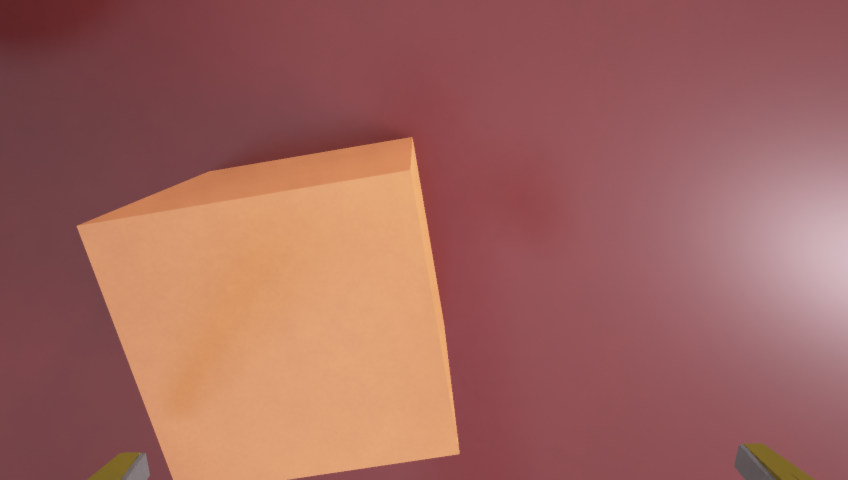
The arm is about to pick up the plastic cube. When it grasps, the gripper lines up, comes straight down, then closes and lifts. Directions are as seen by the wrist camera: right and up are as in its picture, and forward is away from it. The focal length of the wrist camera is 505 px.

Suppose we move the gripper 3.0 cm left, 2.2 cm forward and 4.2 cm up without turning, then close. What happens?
It's held firmly, and lifts cleanly.
